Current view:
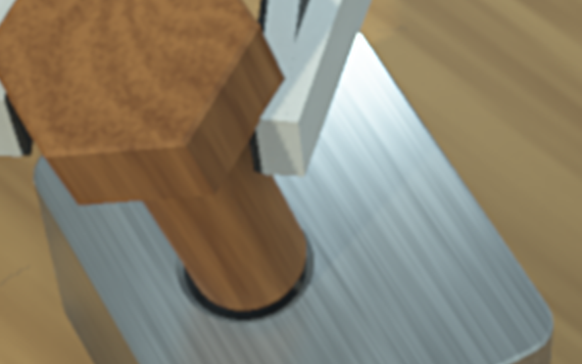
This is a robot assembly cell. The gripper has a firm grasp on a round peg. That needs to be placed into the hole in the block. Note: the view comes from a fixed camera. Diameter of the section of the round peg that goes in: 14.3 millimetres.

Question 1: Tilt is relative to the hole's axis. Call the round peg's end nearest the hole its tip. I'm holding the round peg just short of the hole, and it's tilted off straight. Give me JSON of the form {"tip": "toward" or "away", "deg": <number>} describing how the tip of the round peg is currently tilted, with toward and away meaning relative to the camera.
{"tip": "away", "deg": 6}
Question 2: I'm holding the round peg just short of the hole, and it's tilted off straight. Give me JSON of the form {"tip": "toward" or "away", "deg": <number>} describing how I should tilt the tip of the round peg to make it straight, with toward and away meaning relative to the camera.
{"tip": "toward", "deg": 6}
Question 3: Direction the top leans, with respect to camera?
Toward the camera.
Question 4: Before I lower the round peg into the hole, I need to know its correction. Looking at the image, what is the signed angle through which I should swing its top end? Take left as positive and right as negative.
-11°
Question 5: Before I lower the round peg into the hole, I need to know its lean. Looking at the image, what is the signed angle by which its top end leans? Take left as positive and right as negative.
11°
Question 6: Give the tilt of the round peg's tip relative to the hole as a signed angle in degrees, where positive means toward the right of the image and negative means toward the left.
+11°
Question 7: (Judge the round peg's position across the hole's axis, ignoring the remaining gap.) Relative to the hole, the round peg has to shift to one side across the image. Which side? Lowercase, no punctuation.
left
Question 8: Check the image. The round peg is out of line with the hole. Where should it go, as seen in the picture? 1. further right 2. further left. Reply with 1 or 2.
2
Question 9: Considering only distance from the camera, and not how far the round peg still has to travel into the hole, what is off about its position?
It is too close to the camera
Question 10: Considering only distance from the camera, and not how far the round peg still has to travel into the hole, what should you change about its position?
Move it farther from the camera
